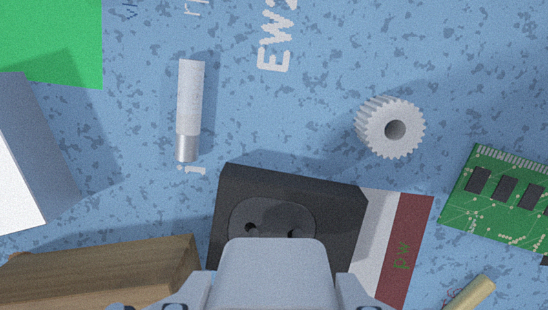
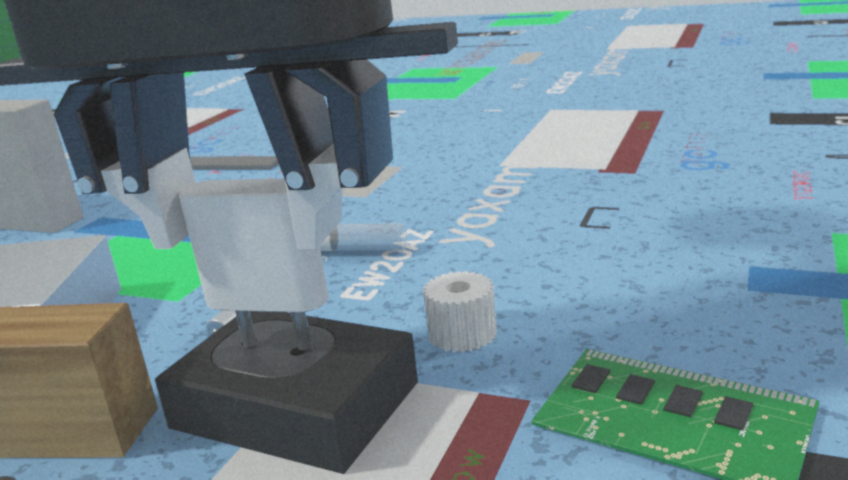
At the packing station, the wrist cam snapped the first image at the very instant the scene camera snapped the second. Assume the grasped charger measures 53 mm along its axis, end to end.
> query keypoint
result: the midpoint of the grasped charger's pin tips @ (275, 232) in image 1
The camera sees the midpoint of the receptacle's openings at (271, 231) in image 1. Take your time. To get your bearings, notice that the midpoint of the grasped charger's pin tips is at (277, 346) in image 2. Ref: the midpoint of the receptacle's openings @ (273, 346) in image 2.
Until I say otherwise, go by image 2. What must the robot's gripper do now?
Twist the grasped charger 11 deg clockwise, as seen from its tail end. Shift the grasped charger 1.3 mm left and 1.1 mm to the far side. Then guide it straight in.
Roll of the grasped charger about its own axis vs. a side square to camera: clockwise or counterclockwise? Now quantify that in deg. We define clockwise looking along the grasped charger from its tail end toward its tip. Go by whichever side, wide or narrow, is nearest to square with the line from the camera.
31 deg clockwise
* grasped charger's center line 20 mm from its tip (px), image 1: (274, 258)
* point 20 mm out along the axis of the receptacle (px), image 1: (271, 257)
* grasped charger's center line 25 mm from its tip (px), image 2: (261, 274)
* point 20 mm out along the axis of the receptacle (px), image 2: (261, 290)
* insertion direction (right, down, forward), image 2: [0.10, 0.91, 0.40]
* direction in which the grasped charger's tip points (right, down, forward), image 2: [0.12, 0.91, 0.39]
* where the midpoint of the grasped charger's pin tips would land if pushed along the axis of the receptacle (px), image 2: (277, 347)
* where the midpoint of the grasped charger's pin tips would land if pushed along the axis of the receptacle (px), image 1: (275, 231)
